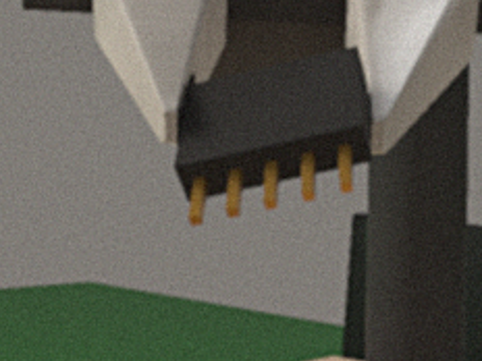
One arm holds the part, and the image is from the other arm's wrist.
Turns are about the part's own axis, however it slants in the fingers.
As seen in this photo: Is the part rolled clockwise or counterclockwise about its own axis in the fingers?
counterclockwise

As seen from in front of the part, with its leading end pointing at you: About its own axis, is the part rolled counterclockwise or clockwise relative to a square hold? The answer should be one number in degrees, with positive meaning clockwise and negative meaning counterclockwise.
-18
